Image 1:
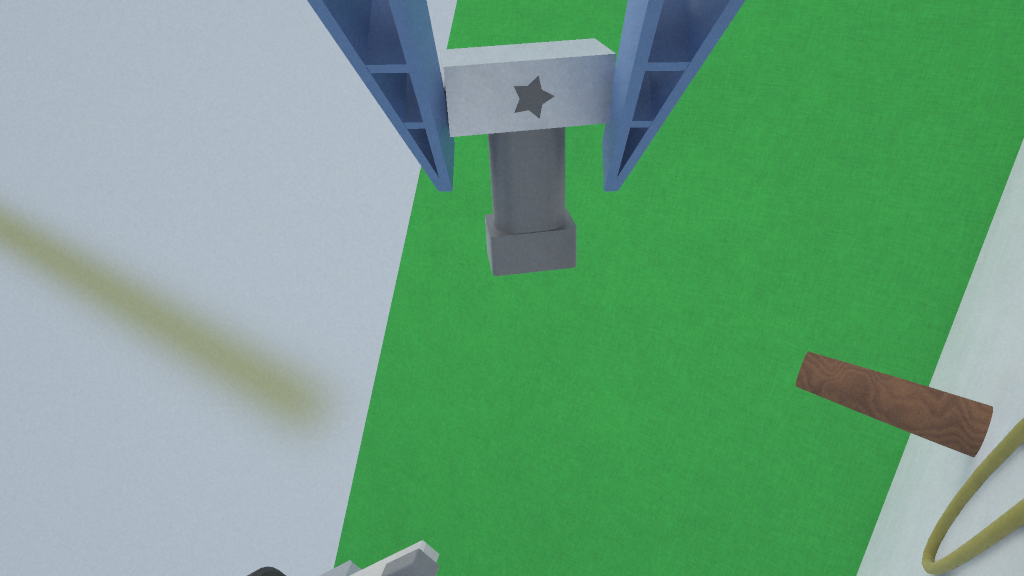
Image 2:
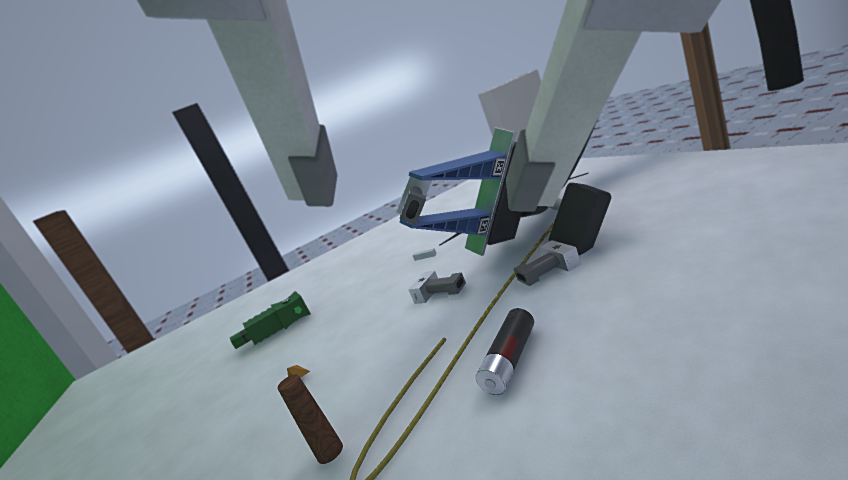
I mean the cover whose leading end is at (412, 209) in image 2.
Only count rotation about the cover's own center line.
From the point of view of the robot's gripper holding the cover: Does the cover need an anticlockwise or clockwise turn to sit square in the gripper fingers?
clockwise
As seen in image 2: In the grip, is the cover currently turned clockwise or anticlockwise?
clockwise
